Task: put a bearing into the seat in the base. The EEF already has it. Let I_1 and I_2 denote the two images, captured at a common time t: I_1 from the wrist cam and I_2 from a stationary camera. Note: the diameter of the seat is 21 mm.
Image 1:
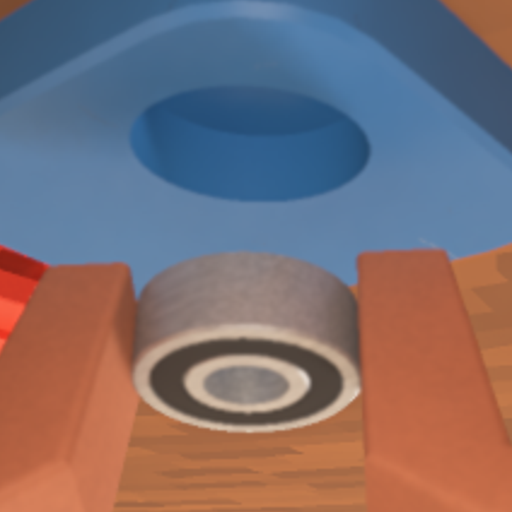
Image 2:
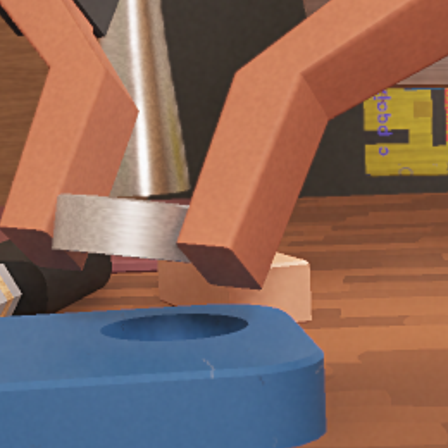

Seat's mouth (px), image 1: (249, 149)
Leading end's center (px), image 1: (247, 314)
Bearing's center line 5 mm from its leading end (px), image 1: (246, 362)
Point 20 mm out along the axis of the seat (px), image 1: (234, 371)
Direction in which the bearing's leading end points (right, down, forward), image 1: [-0.03, -0.82, 0.57]
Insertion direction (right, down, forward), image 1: [0.02, -0.92, 0.39]
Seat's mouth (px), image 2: (174, 326)
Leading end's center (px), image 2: (127, 256)
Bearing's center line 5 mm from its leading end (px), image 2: (130, 219)
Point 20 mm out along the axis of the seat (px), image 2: (167, 185)
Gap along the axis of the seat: 11.5 mm
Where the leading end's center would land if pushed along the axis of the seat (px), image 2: (131, 340)
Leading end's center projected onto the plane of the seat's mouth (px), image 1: (254, 201)
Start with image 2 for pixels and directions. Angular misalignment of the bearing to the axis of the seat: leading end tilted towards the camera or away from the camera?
Towards
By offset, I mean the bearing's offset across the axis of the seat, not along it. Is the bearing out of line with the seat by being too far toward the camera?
Yes
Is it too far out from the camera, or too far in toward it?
Too far in toward the camera, 8.5 mm.
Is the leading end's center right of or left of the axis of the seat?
Left
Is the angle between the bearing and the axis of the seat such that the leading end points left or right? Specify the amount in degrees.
Left, 8.7 degrees
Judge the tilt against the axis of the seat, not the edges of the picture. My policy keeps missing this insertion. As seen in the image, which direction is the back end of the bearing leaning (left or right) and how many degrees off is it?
Right, 8.7 degrees
